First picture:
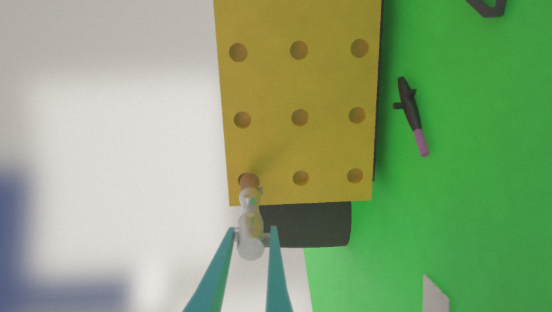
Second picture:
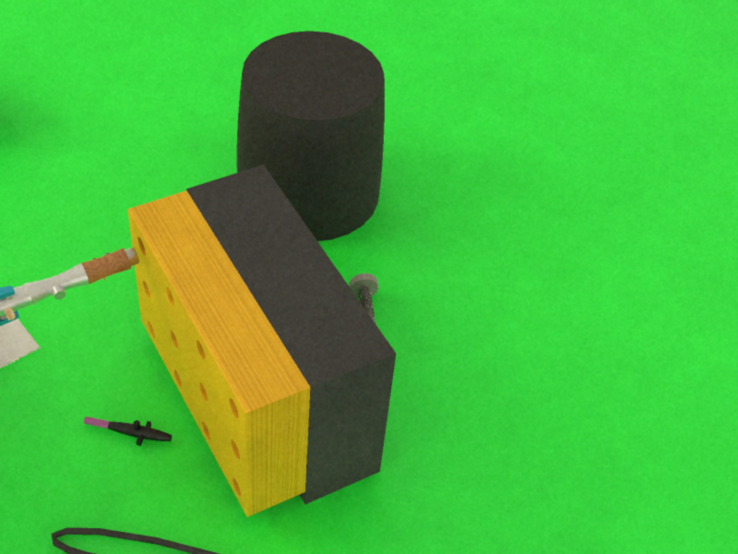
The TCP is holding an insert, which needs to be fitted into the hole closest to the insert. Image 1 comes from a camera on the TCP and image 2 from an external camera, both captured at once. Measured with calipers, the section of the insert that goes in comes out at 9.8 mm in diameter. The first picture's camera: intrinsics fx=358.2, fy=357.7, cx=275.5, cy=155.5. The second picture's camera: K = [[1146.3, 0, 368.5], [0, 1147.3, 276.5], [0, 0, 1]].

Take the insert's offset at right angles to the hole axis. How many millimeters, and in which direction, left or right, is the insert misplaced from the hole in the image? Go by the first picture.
2 mm, right
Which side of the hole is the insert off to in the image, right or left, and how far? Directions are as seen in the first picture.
Right, 2 mm
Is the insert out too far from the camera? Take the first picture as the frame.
No
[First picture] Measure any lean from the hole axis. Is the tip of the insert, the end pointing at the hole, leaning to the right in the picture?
No
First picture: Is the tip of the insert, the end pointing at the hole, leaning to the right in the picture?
No
